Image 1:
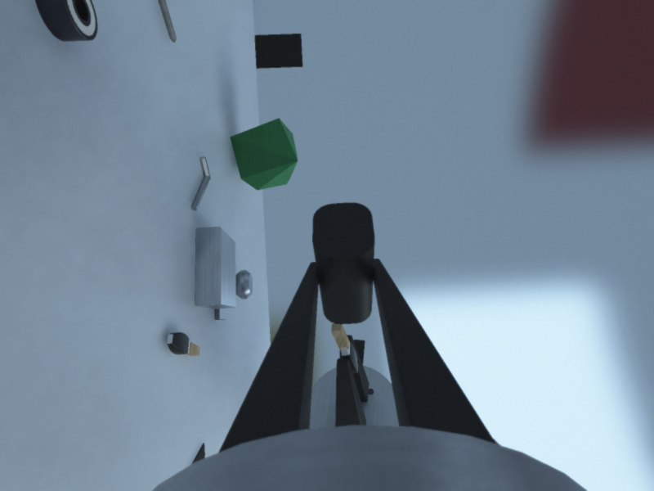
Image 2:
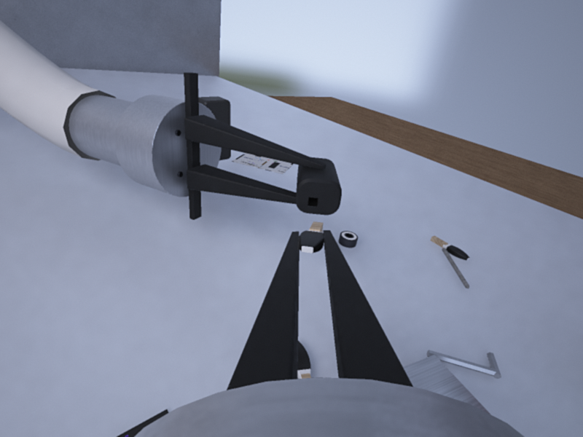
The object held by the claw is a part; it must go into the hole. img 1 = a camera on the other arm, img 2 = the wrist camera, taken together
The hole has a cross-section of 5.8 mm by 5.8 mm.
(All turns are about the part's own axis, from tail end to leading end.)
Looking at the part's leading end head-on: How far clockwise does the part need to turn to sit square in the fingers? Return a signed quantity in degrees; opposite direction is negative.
8
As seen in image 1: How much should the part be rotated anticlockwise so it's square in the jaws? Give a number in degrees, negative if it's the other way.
-8
